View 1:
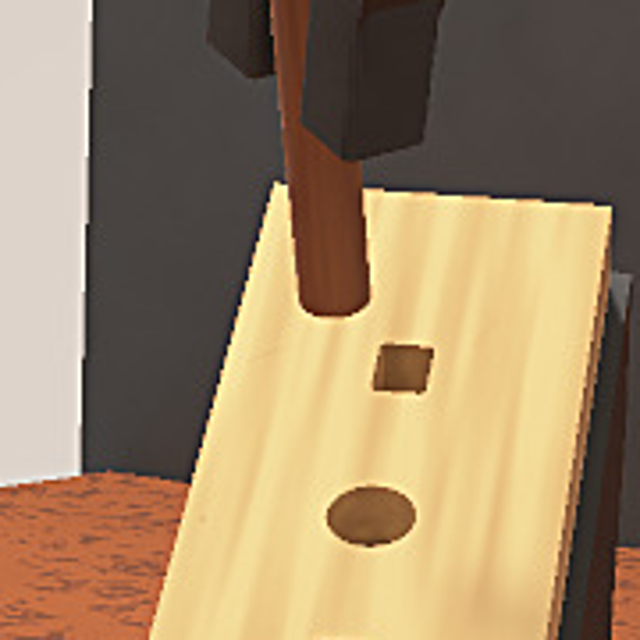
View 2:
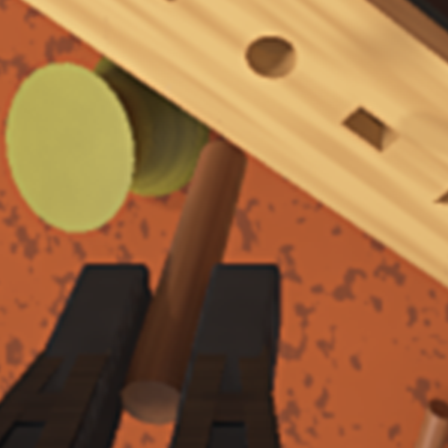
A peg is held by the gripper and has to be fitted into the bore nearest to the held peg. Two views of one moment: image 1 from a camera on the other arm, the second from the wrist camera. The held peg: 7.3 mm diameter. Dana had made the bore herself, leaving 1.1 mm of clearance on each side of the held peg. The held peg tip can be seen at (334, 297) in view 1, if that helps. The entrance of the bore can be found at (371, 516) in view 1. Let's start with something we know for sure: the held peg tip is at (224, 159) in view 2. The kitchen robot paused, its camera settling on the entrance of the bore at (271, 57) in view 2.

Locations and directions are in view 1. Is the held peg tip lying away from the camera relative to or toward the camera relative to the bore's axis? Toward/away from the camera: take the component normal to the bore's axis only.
away
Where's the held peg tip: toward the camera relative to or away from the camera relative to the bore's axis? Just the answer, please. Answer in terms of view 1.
away
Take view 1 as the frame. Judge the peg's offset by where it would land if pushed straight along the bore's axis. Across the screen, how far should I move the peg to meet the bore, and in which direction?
2.5 mm to the right
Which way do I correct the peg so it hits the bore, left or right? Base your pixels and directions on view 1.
right
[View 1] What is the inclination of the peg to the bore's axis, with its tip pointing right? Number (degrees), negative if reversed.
+1
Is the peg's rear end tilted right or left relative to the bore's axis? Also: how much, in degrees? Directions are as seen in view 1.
left, 1°
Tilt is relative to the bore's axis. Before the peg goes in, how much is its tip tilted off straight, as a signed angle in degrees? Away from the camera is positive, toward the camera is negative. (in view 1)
-3°
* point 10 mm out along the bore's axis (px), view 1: (367, 443)
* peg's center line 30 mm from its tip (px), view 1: (311, 29)
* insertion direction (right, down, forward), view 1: [0.00, 0.67, 0.74]
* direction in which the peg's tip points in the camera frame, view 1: [0.03, 0.71, 0.71]
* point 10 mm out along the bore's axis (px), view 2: (265, 92)
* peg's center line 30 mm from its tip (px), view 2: (171, 339)
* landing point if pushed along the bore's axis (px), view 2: (245, 57)
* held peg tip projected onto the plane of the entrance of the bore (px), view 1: (346, 492)
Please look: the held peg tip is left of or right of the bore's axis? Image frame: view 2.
left
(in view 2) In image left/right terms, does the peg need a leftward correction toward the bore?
No
